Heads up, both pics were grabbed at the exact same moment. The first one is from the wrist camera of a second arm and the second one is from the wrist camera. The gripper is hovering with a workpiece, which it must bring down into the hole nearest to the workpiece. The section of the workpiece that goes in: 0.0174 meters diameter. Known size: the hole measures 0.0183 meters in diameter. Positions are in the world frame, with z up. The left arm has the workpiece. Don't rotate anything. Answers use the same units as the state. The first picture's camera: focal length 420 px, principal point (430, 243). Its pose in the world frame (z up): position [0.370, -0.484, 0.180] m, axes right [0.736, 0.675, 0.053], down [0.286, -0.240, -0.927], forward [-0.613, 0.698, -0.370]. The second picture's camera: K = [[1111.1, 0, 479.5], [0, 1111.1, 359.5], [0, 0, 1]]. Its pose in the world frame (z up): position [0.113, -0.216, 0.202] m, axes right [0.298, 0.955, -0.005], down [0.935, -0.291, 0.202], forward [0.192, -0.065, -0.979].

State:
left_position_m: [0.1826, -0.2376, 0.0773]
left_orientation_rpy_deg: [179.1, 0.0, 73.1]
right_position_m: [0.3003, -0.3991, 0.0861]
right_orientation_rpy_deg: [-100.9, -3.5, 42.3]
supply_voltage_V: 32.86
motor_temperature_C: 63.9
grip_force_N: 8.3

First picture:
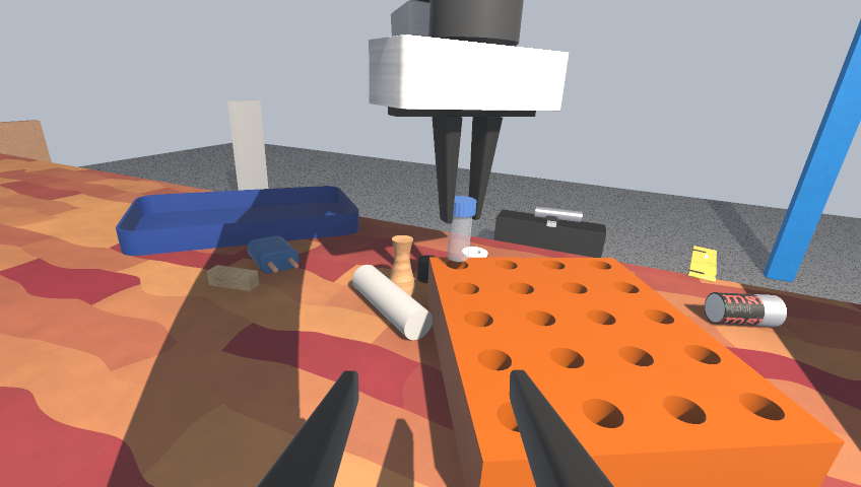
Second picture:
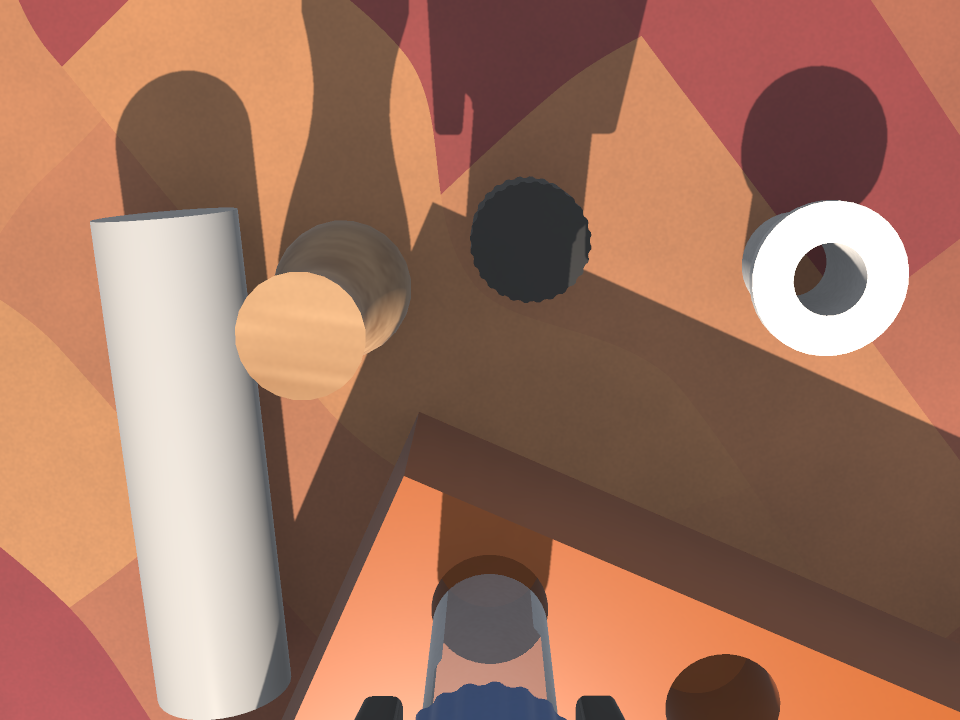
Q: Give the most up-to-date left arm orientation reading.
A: [179.1, 0.0, 73.1]

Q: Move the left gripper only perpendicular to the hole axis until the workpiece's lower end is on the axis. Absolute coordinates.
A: [0.1826, -0.2376, 0.0773]
